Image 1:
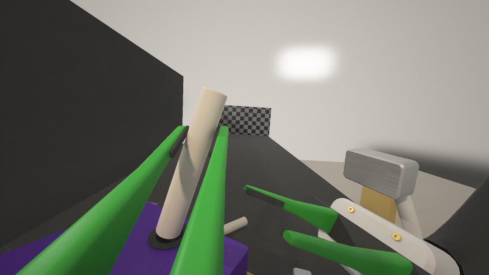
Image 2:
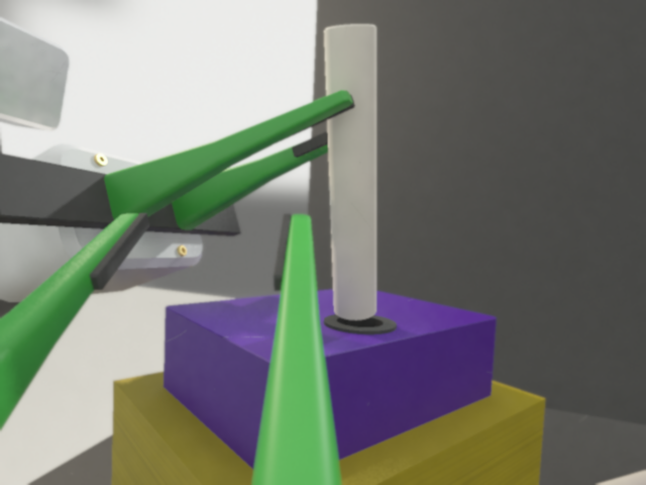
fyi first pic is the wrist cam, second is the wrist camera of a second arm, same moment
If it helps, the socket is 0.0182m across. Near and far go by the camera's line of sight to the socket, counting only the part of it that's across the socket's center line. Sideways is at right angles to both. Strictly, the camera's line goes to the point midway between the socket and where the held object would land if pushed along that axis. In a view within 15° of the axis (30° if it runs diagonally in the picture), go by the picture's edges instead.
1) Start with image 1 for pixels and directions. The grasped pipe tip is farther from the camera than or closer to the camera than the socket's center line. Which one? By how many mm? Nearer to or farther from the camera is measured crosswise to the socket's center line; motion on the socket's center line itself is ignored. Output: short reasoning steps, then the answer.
Image 1: lower end at (168, 230), socket at (169, 234)
Image 2: lower end at (355, 309), socket at (359, 321)
Let g be the gap along the axis, d the offset away from image 1's camera, and s the offset to the right in image 1
s ≈ -0.9 mm
In image 1 it looks 2.5 mm out along the axis: 0.83 g + 0.56 d = 2.5
In image 2 it looks -2.0 mm across the axis (right is positive): 1.0 d + 0.1 s = -2.0
Solving: g = 4.3 mm, d = -1.9 mm
Final answer: Closer, 1.9 mm

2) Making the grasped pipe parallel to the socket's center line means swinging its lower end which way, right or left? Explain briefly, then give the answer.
Lower end at (168, 230)
50 mm back along its center line: (191, 163)
If it were straight, that would be at (169, 159)
The difference has a component of 21.7 px right
At about 1.62 px/mm, that's 21.7 / 1.62 = 13.4 mm
Its top leans asin(13.4 / 50) = 16° that way, so its lower end points left
Final answer: Right
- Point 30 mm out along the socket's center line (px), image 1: (170, 193)
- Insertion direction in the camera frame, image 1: [-0.06, 0.99, 0.13]
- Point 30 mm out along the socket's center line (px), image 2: (363, 243)
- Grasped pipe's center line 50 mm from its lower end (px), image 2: (352, 181)
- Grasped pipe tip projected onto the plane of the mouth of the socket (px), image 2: (354, 320)
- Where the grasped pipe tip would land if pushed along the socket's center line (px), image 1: (168, 236)

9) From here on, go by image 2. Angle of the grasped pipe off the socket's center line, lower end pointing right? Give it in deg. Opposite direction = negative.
3

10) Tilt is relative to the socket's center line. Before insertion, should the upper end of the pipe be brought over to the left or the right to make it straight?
right
